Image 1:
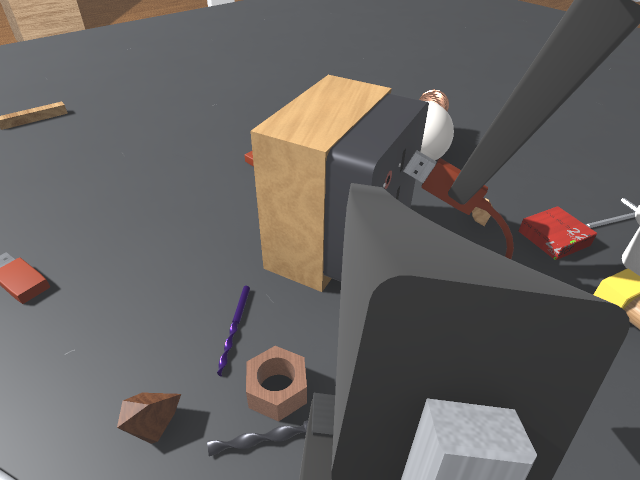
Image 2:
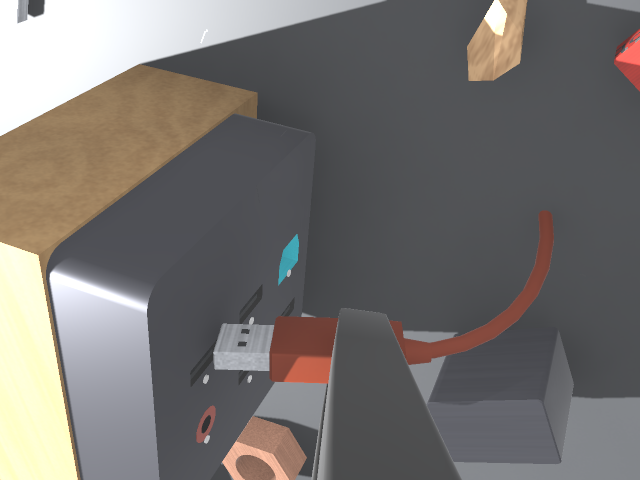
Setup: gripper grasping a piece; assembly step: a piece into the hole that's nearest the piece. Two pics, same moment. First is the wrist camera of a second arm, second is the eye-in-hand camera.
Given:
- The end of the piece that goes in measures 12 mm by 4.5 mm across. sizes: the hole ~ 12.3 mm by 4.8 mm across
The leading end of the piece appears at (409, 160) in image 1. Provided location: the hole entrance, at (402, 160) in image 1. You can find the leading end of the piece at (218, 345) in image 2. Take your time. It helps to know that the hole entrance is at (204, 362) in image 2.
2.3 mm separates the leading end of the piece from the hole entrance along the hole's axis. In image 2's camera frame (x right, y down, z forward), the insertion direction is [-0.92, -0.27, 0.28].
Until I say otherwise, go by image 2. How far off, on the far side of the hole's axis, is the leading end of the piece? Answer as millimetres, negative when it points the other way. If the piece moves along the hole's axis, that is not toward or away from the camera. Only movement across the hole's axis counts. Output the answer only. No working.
-2
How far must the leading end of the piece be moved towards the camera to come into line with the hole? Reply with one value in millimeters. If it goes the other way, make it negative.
-2
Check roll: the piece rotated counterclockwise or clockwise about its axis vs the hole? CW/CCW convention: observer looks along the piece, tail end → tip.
clockwise
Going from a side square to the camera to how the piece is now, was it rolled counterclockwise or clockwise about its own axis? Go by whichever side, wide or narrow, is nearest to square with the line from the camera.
counterclockwise
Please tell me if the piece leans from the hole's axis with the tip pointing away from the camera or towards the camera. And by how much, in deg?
11° towards
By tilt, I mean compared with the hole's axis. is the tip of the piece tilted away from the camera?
no
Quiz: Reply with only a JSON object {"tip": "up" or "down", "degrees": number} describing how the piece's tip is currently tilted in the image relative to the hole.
{"tip": "down", "degrees": 18}
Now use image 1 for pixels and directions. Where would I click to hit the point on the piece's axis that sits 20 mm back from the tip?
(443, 180)
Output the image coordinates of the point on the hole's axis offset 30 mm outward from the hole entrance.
(462, 176)
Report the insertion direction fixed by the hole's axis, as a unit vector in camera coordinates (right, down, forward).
[-0.88, -0.32, 0.35]
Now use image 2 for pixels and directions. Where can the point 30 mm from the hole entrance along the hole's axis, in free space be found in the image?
(330, 408)
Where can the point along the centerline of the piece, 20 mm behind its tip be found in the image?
(309, 348)
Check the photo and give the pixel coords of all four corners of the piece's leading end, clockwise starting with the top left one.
(222, 323), (222, 340), (213, 369), (212, 351)
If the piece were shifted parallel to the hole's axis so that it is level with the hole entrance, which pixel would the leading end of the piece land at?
(208, 342)
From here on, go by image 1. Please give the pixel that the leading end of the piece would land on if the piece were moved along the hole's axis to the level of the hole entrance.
(405, 159)
